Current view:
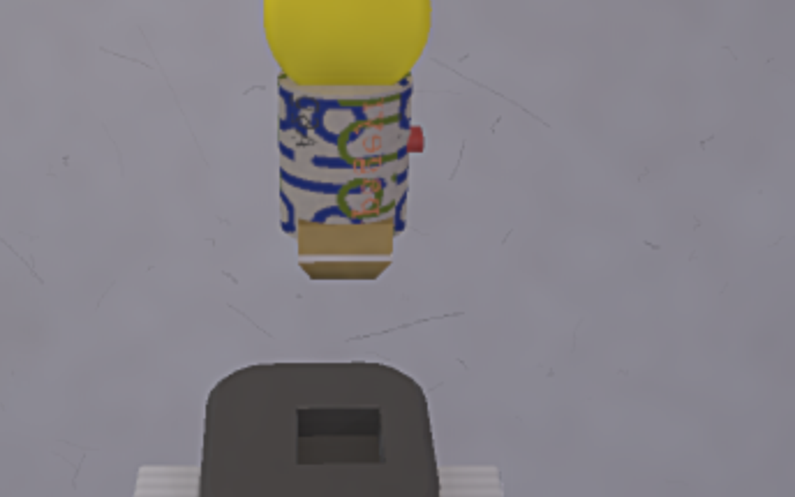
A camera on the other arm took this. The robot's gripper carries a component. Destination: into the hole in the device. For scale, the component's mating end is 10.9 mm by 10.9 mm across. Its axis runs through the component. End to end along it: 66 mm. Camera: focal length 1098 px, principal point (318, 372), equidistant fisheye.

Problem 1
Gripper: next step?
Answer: It's lined up and straight, so push it straight in.

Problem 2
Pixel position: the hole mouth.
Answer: (339, 433)

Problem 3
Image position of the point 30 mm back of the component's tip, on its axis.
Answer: (346, 30)

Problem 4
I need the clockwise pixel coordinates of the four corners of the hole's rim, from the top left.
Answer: (297, 407), (379, 406), (384, 461), (298, 463)

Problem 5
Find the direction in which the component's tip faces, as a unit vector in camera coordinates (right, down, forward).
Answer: [0.00, 0.79, 0.62]

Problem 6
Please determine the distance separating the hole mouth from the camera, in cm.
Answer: 15.1 cm

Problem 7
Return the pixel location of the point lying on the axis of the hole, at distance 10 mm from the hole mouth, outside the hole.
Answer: (340, 376)

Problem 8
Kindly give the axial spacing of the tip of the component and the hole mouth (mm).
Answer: 27.8 mm

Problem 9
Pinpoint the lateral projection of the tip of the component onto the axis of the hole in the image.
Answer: (342, 262)

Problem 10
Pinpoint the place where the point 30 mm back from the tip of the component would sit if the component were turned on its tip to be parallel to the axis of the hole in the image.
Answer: (345, 31)

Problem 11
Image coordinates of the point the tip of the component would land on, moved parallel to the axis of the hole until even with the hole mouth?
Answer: (339, 433)
